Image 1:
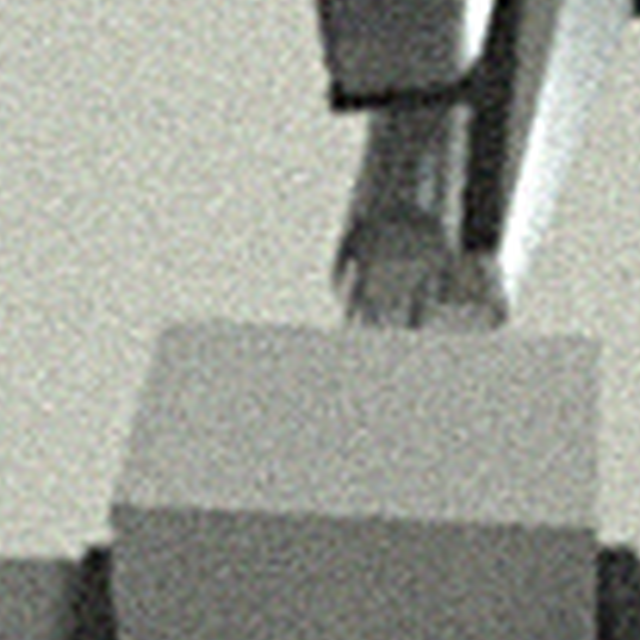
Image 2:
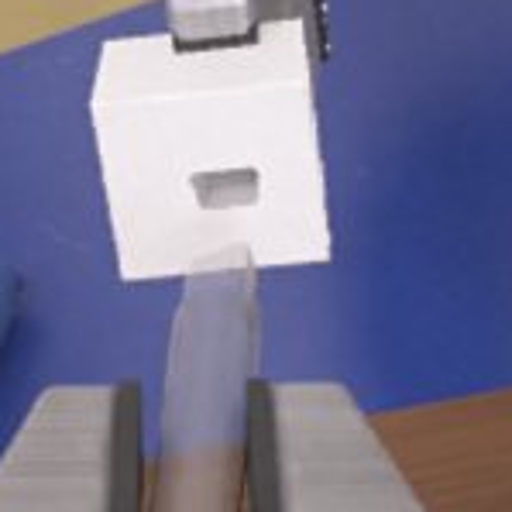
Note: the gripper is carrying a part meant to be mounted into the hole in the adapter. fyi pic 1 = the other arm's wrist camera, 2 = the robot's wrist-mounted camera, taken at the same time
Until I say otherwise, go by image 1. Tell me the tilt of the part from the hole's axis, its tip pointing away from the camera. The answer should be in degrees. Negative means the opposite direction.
-2.4

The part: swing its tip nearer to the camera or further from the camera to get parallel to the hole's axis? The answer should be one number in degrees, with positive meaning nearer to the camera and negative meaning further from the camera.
-2.4

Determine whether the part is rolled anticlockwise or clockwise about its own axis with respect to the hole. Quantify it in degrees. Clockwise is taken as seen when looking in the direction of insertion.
18.4° anticlockwise
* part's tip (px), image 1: [379, 347]
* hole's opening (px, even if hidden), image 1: [362, 497]
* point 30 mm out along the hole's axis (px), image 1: [404, 209]
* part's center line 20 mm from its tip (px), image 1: [407, 188]
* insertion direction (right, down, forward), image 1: [-0.08, 0.31, -0.95]
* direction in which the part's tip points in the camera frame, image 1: [-0.09, 0.27, -0.96]
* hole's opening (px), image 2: [226, 190]
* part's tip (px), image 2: [224, 266]
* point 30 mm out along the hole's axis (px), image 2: [220, 360]
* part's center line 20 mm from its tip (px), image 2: [209, 393]
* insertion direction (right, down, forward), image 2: [0.05, -0.33, 0.94]
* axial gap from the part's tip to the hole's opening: 14 mm
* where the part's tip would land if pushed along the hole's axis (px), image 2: [227, 192]
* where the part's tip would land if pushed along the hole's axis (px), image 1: [357, 497]
